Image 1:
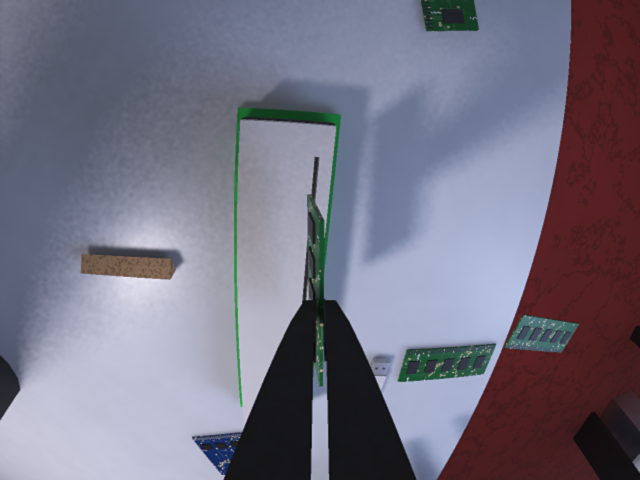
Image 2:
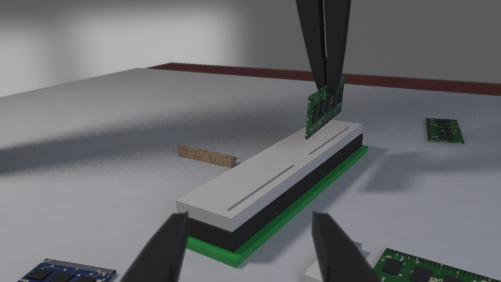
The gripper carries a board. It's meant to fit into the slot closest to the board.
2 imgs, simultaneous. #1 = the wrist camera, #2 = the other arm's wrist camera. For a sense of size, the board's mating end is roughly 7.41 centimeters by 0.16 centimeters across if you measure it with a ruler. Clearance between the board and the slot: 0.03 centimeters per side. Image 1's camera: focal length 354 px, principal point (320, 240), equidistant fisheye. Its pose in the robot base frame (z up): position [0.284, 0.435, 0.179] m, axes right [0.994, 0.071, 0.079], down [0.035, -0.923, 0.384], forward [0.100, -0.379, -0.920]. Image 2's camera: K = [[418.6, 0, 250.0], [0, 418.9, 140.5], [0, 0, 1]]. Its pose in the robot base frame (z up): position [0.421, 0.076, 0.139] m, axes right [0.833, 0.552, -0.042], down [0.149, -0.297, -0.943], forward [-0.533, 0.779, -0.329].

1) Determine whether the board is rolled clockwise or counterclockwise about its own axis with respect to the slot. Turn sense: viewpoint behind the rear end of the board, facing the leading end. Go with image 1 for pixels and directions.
Counterclockwise
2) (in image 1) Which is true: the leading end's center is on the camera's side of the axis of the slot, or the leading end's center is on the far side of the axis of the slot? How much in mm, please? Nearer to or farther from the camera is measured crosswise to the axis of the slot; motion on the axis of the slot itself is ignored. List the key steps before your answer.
Image 1: leading end at (309, 276), slot at (309, 236)
Image 2: leading end at (324, 124), slot at (330, 139)
Let g be the gap along the axis, d the offset away from image 1's camera, and s the offset to the right in image 1
s ≈ -2.2 mm
In image 1 it looks 17.2 mm out along the axis: 0.38 g + 0.93 d + 0.02 s = 17.2
In image 2 it looks 11.5 mm out along the axis: 0.94 g - 0.32 d - 0.07 s = 11.5
Solving: g = 16.1 mm, d = 11.9 mm
=> Far side, 11.9 mm
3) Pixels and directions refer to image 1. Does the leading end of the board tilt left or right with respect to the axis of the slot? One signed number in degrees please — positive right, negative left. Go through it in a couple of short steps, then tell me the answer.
Leading end at (309, 276)
30 mm back along its center line: (321, 315)
If it were straight, that would be at (314, 315)
The difference has a component of 6.7 px right
At about 2.75 px/mm, that's 6.7 / 2.75 = 2.4 mm
Its rear end leans asin(2.4 / 30) = 5° that way, so its leading end points left
=> -5
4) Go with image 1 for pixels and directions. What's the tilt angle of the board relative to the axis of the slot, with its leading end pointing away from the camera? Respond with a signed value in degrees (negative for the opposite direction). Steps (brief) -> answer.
If it were straight, the board would be seen about 29° from end-on
It's seen about 30° from end-on
Its rear end leans 30 - 29 = 1° away from the camera, so its leading end points towards the camera
=> -1
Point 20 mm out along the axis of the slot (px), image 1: (312, 254)
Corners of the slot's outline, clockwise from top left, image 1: (314, 159), (319, 159), (306, 302), (302, 302)
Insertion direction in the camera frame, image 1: [-0.08, -0.38, 0.92]
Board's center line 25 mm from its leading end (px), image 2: (327, 92)
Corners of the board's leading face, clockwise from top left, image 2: (305, 138), (338, 112), (340, 112), (308, 139)
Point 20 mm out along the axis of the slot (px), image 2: (331, 115)
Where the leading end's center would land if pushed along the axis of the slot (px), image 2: (324, 144)
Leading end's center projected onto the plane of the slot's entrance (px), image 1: (308, 260)
